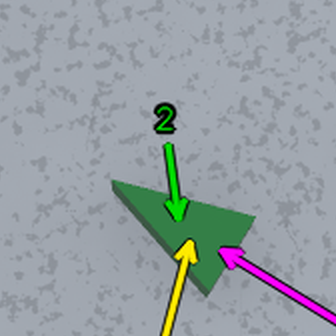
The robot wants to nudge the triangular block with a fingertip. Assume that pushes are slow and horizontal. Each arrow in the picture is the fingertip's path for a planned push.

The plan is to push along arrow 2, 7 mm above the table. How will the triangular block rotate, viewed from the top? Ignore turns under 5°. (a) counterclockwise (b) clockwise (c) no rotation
a
